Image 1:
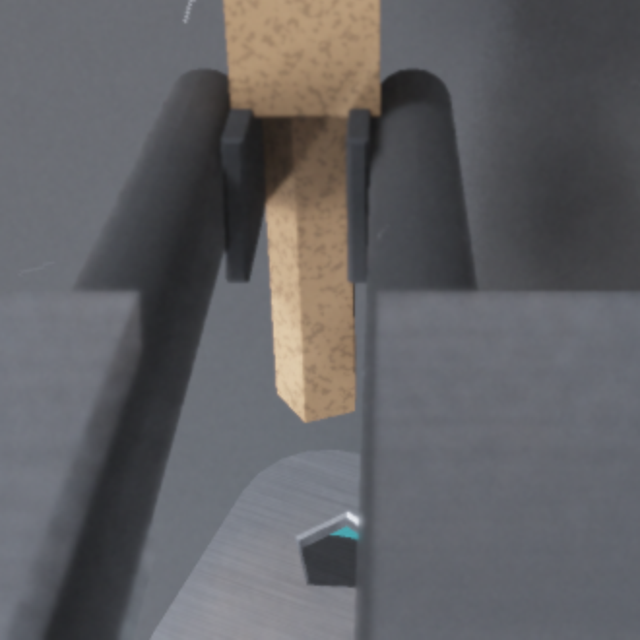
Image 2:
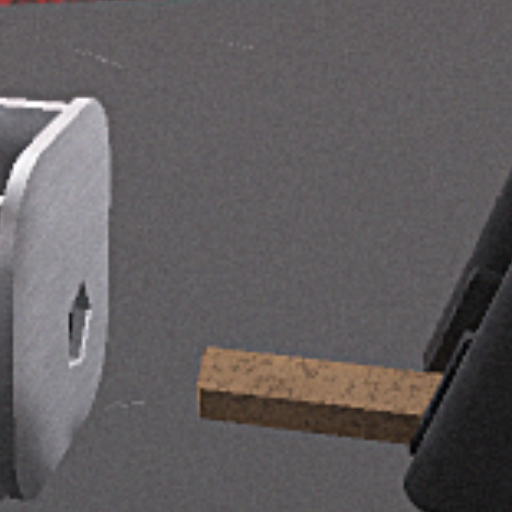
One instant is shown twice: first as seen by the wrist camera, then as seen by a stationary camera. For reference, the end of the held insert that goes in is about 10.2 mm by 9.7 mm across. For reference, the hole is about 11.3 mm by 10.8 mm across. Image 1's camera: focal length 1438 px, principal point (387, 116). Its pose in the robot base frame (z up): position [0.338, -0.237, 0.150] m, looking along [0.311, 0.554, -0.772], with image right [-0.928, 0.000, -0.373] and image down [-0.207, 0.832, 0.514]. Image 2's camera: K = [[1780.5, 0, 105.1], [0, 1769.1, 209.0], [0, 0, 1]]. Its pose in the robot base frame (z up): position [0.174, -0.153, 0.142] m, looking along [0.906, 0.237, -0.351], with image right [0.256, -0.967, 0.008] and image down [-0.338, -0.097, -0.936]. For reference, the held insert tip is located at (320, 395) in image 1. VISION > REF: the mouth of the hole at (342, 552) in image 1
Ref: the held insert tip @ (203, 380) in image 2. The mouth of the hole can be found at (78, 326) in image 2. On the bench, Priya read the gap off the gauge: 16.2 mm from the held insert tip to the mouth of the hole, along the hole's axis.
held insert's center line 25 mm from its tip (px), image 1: (314, 237)
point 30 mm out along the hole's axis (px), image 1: (337, 375)
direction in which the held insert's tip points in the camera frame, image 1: [0.00, 0.83, 0.55]
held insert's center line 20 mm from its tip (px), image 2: (347, 397)
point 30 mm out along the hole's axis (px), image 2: (297, 352)
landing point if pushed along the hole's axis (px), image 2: (91, 366)
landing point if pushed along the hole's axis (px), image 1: (323, 485)

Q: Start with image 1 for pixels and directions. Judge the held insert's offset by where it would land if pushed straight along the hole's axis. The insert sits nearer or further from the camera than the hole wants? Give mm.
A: Further, 11 mm.

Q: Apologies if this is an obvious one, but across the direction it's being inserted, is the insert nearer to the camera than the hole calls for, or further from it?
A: further

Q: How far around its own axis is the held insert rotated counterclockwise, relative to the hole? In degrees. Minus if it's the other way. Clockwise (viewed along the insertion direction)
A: 22

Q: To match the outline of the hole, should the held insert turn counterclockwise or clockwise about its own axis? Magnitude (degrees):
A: 22 degrees clockwise

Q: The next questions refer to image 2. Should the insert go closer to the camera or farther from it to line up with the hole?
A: Closer

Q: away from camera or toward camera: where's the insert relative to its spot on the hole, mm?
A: away from camera, 10 mm
